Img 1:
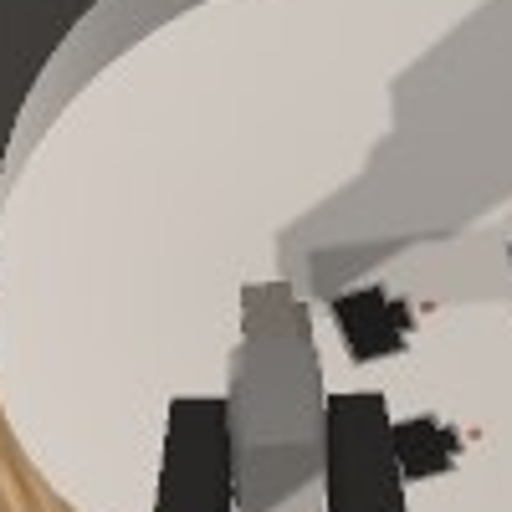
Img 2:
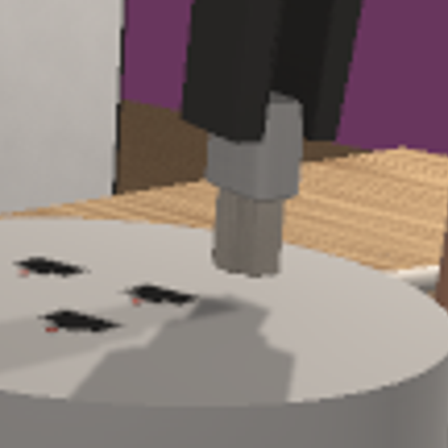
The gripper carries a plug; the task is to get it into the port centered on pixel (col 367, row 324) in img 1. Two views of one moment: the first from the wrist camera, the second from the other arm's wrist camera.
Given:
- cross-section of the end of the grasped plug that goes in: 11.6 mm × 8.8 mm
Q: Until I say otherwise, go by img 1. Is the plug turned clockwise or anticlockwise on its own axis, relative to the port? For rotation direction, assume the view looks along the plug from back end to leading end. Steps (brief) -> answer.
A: Across its leading end, its midline runs from (233, 319) to (300, 315)
Matched to the port, that would run from (235, 327) to (298, 307)
So it's rolled about 19° clockwise
So: clockwise
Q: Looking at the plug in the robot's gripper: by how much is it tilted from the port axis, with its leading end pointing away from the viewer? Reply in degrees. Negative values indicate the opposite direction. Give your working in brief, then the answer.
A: If it were straight, the plug would be seen about 40° from end-on
It's seen about 38° from end-on
Its back end leans 40 - 38 = 2° toward the viewer, so its leading end points away from the viewer
So: 2
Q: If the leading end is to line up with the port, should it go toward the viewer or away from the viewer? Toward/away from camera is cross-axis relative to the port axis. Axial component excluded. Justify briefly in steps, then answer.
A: Img 1: leading end at (266, 317), port at (367, 324)
Img 2: leading end at (245, 267), port at (162, 294)
Let g be the gap along the axis, d the offset away from img 1's camera, and s the offset to the right in img 1
s ≈ -13.4 mm
In img 1 it looks -2.8 mm out along the axis: 0.66 g + 0.75 d + 0.04 s = -2.8
In img 2 it looks 6.1 mm out along the axis: 0.97 g + 0.19 d - 0.18 s = 6.1
Solving: g = 5.3 mm, d = -7.7 mm
So: away
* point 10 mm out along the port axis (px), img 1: (374, 373)
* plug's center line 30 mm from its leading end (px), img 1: (280, 474)
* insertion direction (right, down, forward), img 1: [-0.04, -0.71, 0.70]
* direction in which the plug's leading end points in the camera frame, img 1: [-0.05, -0.68, 0.73]
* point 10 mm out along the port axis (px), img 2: (165, 241)
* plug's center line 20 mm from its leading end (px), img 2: (253, 162)
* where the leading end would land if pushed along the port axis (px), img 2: (243, 295)
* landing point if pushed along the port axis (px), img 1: (264, 291)
